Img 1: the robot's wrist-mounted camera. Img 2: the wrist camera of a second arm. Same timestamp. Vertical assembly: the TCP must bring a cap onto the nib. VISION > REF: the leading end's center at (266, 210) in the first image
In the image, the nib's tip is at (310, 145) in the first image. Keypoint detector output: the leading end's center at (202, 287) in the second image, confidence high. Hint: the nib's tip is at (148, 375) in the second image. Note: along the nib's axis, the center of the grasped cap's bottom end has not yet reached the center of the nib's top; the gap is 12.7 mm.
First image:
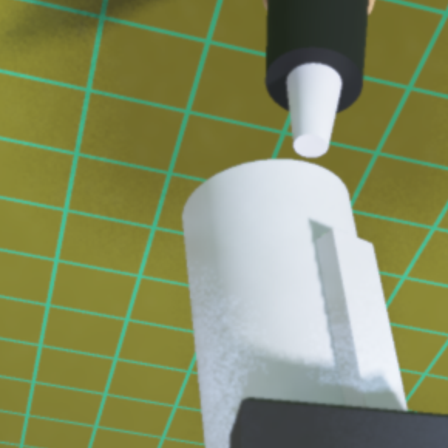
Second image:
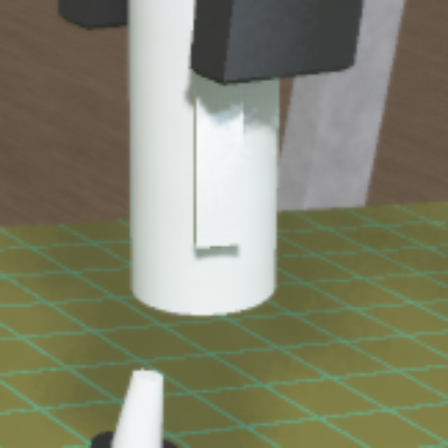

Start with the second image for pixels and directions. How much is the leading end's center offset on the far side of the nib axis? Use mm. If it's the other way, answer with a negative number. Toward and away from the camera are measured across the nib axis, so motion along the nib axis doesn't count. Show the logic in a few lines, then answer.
The second image: leading end at (202, 287), nib at (148, 375)
The first image: leading end at (266, 210), nib at (310, 145)
Let g be the gap along the axis, d the offset away from the second image's camera, and s the offset to the right in the second image
s ≈ 5.2 mm
In the second image it looks 12.6 mm out along the axis: 0.94 g + 0.34 d = 12.6
In the first image it looks -4.7 mm across the axis (right is positive): -0.79 d - 0.61 s = -4.7
Solving: g = 12.7 mm, d = 1.9 mm
Final answer: 1.9
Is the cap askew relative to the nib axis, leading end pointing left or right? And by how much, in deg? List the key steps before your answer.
Leading end at (202, 287)
20 mm back along its center line: (203, 143)
If it were straight, that would be at (227, 140)
The difference has a component of 23.0 px left
At about 7.85 px/mm, that's 23.0 / 7.85 = 2.9 mm
Its tail end leans asin(2.9 / 20) = 8° that way, so its leading end points right
Final answer: Right, 8 degrees
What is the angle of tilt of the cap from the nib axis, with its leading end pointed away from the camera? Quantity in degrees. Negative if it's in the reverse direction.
7
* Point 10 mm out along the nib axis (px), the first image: (307, 210)
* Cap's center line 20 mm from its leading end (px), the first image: (289, 366)
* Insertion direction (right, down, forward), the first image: [0.04, -0.79, 0.61]
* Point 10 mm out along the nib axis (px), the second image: (159, 304)
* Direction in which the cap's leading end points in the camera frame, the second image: [0.05, 0.89, 0.46]
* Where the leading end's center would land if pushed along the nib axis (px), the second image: (187, 377)
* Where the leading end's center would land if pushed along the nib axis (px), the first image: (272, 127)
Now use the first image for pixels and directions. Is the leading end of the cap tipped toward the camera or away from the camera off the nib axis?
Toward
